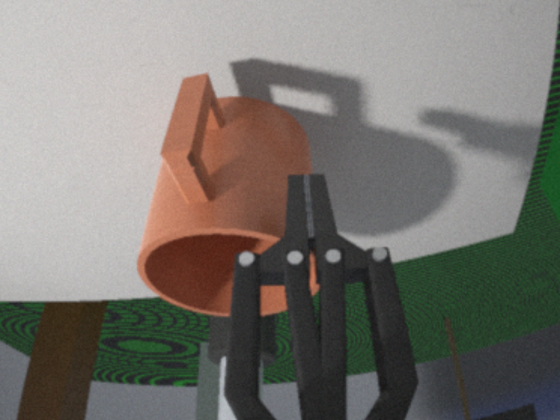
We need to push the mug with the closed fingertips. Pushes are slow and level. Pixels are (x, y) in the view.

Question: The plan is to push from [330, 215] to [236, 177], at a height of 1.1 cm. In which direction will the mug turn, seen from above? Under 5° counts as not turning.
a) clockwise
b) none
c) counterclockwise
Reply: a
